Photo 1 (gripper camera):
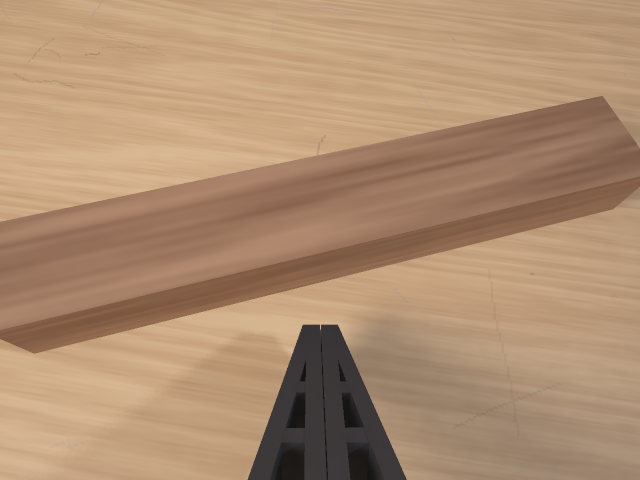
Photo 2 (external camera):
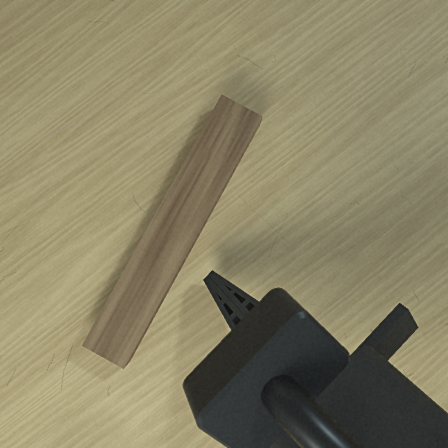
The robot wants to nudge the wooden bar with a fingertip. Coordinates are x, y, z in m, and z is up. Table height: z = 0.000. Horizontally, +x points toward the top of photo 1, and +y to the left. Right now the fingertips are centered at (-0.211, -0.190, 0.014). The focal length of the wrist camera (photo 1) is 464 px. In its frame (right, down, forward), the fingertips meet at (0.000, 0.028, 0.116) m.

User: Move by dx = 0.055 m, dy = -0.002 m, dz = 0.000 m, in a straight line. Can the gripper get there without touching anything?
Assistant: No.

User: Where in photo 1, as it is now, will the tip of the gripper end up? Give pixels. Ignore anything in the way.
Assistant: (327, 170)

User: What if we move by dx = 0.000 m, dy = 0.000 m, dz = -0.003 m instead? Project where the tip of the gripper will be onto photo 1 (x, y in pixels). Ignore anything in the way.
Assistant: (319, 355)
